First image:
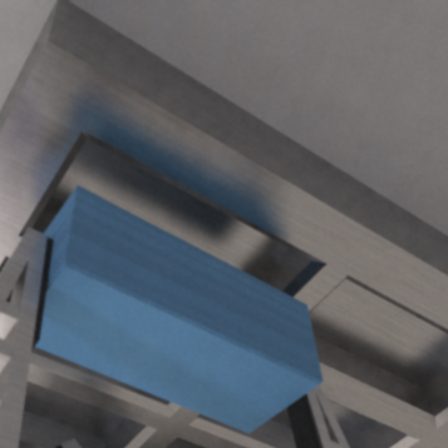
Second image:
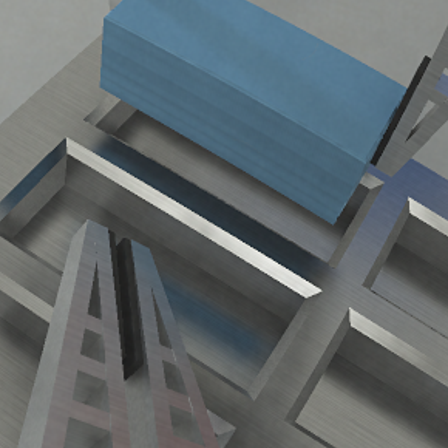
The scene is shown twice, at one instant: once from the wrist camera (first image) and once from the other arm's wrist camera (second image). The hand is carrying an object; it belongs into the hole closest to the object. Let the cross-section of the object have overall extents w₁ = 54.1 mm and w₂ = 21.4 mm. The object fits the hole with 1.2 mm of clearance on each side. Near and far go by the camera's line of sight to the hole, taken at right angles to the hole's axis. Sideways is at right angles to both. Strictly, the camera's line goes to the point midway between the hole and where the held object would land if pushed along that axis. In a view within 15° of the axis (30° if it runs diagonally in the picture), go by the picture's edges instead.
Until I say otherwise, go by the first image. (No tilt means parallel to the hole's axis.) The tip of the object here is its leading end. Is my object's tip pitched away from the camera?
No.
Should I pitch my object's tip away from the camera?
Yes.
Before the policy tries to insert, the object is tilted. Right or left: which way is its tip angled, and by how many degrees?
Right, 3 degrees
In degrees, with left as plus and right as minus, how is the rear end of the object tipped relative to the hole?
+3°
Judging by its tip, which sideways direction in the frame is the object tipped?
Right
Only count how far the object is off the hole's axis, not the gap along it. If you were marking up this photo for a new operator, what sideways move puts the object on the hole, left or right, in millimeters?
Right, 1.9 mm
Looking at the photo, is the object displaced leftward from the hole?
Yes
